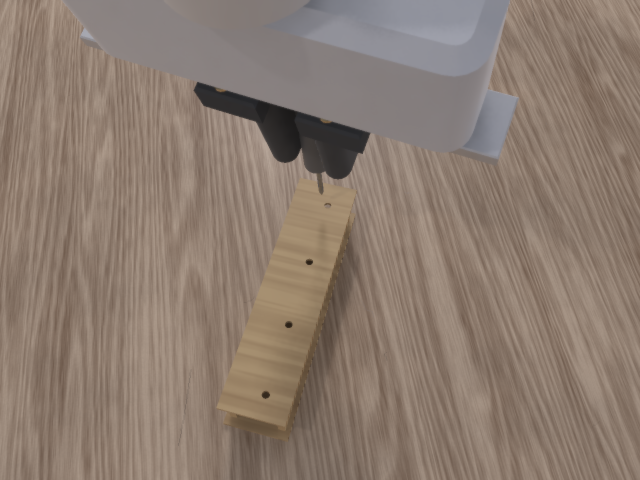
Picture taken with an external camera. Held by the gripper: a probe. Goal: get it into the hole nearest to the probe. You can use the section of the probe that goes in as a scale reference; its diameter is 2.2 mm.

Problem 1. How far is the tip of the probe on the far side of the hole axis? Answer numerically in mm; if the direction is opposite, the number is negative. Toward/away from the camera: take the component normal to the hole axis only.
1
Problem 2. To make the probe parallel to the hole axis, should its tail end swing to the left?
no
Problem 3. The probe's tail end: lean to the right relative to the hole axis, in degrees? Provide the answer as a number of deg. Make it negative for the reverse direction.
-3.0
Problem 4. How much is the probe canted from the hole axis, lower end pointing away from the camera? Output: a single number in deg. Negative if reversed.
9.2
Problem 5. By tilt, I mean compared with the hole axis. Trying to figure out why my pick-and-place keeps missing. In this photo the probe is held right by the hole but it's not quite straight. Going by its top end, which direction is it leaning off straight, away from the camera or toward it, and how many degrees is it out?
Toward the camera, 9.2°
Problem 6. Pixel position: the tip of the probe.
[321, 194]
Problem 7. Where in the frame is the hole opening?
[327, 205]
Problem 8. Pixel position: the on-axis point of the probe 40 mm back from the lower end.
[315, 148]
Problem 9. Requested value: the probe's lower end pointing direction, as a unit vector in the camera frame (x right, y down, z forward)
[0.06, 0.39, 0.92]
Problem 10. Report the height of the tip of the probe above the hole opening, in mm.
8 mm
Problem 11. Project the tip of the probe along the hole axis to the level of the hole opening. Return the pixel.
[321, 204]
